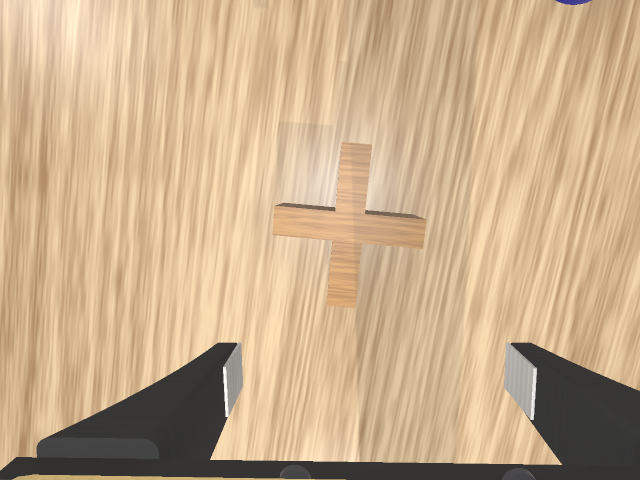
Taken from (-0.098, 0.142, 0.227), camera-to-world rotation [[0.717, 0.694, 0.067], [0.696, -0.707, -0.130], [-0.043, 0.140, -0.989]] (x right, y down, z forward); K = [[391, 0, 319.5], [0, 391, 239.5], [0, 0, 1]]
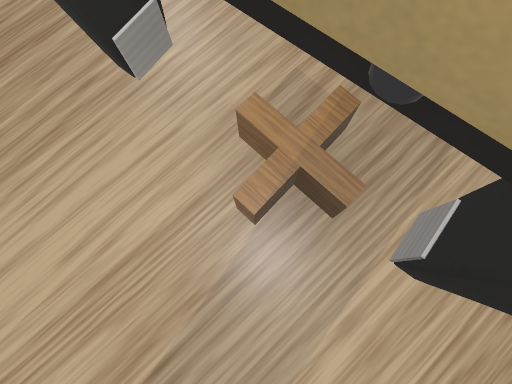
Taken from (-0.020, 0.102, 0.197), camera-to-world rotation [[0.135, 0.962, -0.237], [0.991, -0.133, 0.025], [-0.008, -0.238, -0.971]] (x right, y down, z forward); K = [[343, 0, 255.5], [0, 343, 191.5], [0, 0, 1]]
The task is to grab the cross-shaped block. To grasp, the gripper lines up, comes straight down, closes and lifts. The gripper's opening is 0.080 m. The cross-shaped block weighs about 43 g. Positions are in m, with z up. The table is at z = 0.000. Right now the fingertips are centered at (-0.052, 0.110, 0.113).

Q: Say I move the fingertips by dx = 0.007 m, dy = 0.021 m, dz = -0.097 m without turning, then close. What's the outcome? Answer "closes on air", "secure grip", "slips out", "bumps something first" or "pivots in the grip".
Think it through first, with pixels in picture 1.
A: Open fingertips: (319, 267) and (466, 266)
Their height above the table: 0.016 m
Way in: clear.
The fingers overlap it by 0.019 m from their tips.
Width at the pads: 0.018 m
Once gripped, the pads press on it head-on.
Weight: about 43 g
Center of mass: (347, 223), 0.024 m horizontally from the middle of where it's gripped
The pads can hold that.
Answer: secure grip
